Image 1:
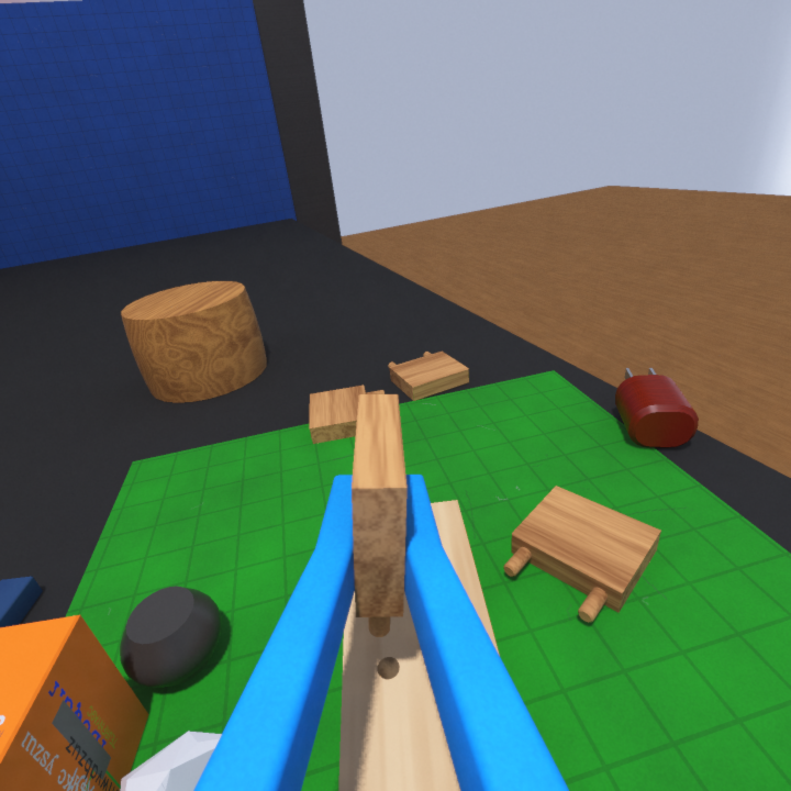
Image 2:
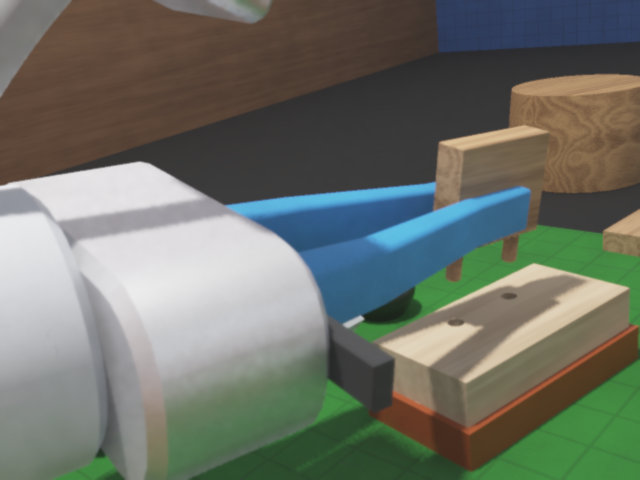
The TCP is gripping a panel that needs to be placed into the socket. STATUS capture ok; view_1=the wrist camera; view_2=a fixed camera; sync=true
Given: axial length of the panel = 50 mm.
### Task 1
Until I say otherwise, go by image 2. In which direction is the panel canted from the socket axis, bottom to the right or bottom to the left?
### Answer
left
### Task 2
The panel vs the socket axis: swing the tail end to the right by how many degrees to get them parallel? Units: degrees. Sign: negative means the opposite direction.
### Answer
-8
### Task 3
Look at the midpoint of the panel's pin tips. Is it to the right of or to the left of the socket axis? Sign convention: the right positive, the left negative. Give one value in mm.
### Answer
0.0
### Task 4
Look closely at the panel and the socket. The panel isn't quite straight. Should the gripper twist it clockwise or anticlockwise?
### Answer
anticlockwise
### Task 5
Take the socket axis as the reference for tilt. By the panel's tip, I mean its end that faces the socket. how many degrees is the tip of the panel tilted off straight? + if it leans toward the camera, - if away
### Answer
-2°
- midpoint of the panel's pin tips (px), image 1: [379, 583]
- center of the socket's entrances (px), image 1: [385, 619]
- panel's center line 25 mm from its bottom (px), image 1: [379, 515]
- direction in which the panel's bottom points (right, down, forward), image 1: [-0.01, 0.90, 0.43]
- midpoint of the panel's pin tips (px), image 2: [481, 269]
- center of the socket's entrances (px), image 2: [483, 309]
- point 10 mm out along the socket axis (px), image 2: [482, 284]
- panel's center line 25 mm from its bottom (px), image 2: [488, 205]
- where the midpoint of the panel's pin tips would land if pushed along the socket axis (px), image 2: [483, 308]
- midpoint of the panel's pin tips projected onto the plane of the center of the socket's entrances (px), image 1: [385, 618]
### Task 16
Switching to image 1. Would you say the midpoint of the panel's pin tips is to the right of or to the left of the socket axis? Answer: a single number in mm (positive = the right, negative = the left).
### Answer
0.0
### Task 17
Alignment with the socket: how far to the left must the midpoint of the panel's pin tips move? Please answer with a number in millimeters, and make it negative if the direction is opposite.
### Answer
0.0
